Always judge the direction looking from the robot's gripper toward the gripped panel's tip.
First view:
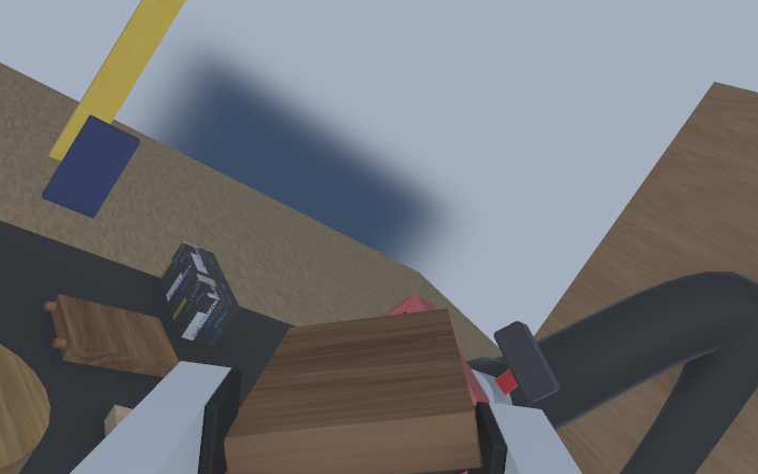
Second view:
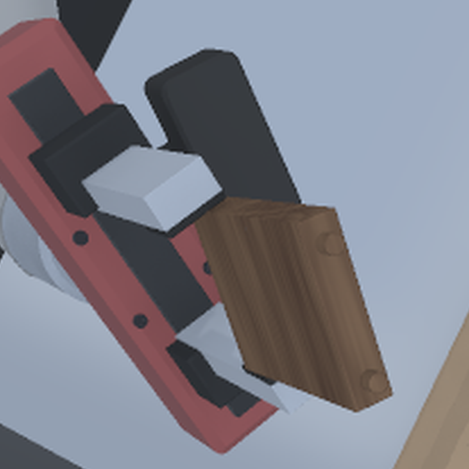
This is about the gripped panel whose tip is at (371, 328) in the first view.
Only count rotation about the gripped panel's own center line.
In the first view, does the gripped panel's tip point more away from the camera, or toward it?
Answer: away
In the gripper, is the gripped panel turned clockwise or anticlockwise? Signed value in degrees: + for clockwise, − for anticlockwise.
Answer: -15
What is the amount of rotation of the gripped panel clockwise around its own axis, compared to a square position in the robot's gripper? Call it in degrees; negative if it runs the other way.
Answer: -15
